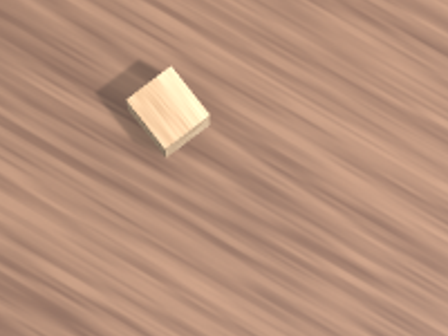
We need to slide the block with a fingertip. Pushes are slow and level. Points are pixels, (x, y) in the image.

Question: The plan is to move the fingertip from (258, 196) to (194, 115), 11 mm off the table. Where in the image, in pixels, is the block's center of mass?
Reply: (168, 112)

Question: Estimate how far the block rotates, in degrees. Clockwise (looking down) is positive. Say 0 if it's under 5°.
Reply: -22
